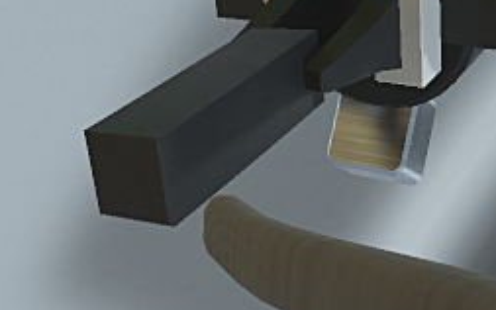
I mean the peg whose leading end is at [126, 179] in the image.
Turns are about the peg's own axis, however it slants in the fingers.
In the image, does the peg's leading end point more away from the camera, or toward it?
Toward
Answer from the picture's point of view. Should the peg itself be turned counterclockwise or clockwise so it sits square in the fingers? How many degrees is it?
Clockwise, 4 degrees
